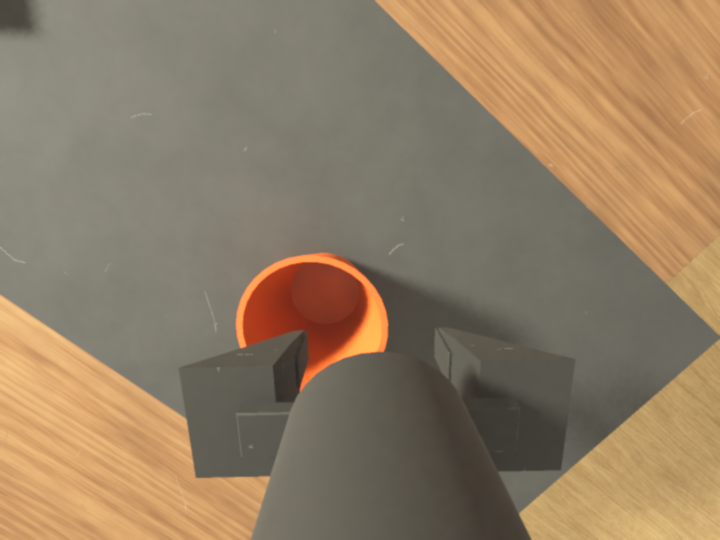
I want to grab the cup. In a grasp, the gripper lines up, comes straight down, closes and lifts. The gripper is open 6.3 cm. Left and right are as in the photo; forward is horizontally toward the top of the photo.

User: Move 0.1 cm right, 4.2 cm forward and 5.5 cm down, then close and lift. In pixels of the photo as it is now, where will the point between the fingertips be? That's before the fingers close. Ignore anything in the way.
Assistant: (370, 243)

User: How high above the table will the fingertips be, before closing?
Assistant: 5.2 cm

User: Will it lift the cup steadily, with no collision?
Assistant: No.
